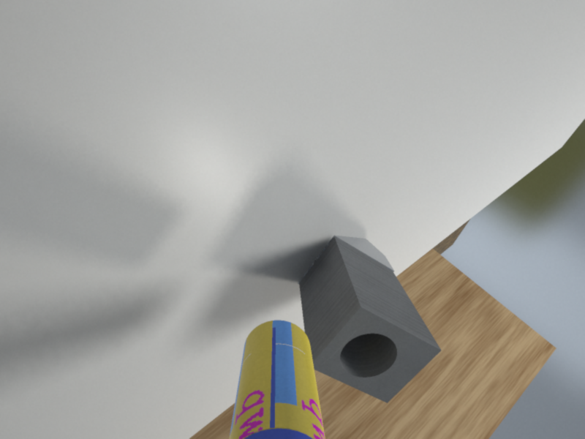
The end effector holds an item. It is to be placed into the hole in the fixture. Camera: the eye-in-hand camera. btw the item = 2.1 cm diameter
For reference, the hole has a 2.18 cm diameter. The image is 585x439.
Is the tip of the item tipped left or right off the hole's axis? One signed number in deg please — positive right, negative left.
-2
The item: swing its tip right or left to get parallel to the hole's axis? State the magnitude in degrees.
Right, 2°
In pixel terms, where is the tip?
x=277, y=349
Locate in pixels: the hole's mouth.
x=368, y=356
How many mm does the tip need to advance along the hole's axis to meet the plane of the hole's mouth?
12.7 mm
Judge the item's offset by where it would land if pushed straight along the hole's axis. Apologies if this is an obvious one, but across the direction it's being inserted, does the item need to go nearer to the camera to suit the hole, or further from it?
further
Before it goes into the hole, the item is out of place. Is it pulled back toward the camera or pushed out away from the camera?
Pulled back
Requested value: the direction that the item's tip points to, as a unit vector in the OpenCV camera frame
[-0.04, -0.23, 0.97]
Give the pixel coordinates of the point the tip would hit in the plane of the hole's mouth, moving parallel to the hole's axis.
x=277, y=322
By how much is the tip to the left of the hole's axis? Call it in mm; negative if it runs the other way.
30.5
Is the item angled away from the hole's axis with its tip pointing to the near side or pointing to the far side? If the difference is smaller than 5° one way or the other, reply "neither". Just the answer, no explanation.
Far side
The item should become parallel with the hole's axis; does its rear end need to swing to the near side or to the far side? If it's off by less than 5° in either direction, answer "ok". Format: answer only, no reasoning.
Far side
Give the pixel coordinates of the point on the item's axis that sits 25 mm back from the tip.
x=277, y=411
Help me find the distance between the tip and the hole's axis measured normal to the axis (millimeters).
38.3 mm
